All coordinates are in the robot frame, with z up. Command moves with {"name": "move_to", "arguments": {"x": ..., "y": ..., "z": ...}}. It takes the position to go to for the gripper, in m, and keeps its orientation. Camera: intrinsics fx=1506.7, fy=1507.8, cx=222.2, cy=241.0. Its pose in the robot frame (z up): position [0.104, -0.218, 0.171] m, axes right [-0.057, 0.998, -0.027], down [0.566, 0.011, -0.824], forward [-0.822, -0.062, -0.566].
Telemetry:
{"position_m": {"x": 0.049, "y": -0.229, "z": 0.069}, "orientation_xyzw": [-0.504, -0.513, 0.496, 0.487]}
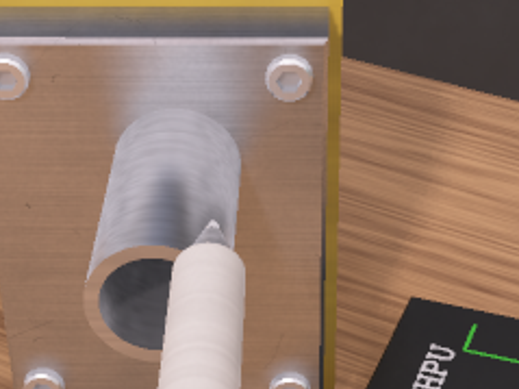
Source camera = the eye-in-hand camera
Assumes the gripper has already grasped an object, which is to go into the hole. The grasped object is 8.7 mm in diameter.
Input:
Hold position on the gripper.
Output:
{"name": "move_to", "arguments": {"x": 0.049, "y": -0.229, "z": 0.069}}
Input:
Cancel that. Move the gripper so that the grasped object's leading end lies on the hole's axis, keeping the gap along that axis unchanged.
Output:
{"name": "move_to", "arguments": {"x": 0.049, "y": -0.237, "z": 0.056}}
